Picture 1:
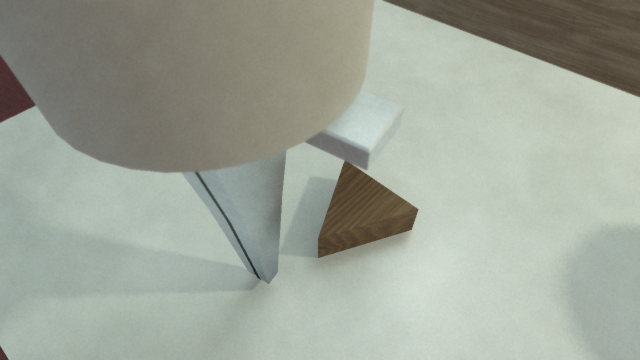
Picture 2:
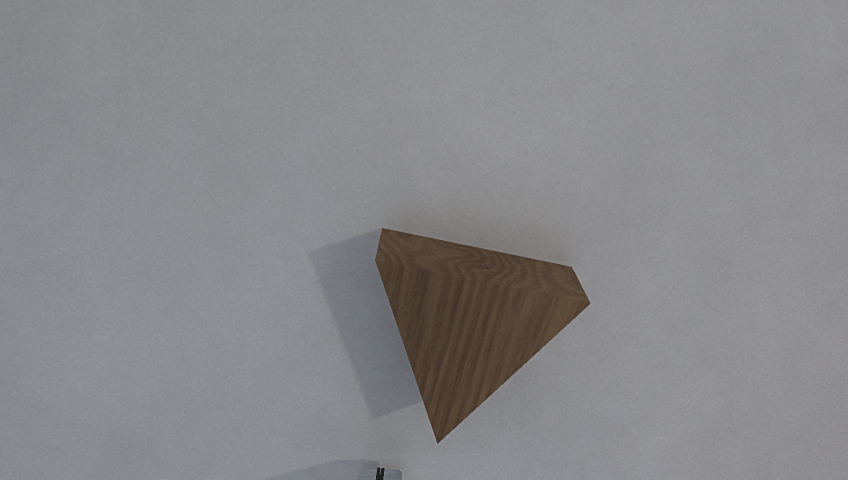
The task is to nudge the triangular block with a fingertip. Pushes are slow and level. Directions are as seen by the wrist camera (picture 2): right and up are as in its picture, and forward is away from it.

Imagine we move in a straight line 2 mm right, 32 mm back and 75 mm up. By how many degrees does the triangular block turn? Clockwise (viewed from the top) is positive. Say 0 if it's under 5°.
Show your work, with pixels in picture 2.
The push goes from (381, 476) to (380, 192).
In picture 2, it goes mostly up.
The center of mass is at (465, 319). Projected to the push's height, it's at (464, 313).
The push's line passes left of the center of mass.
Pushing up, left of the center of mass, turns it clockwise.
Answer: 12
